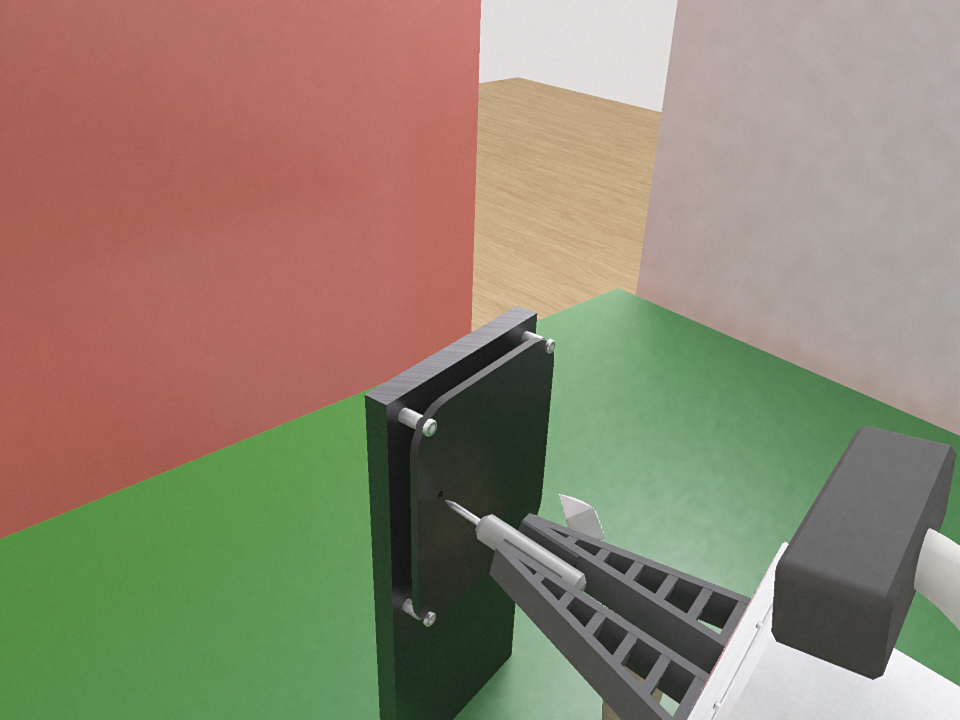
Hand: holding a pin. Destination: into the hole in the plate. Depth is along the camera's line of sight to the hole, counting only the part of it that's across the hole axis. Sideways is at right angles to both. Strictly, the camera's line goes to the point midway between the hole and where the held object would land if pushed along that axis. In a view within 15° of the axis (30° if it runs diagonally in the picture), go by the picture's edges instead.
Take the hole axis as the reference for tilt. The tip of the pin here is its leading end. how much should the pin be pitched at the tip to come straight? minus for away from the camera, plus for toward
-9°
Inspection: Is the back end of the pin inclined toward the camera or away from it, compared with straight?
The back end is inclined 9° away from the camera.
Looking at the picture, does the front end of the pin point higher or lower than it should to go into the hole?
higher
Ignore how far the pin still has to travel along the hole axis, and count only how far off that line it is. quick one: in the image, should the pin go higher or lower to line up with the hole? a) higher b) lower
a
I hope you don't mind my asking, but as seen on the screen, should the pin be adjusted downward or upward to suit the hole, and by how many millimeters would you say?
Upward, 1.0 mm
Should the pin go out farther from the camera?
No
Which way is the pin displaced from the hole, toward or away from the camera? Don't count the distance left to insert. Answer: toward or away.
away
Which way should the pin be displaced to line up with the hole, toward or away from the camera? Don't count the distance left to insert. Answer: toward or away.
toward
